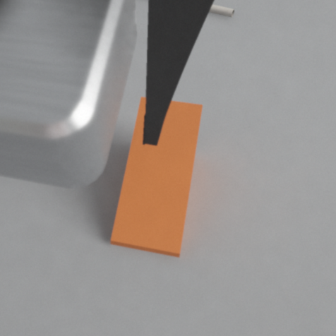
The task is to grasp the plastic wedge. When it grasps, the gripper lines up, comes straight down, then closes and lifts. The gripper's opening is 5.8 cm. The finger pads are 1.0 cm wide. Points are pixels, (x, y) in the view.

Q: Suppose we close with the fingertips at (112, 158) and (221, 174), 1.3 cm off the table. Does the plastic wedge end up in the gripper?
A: Yes.
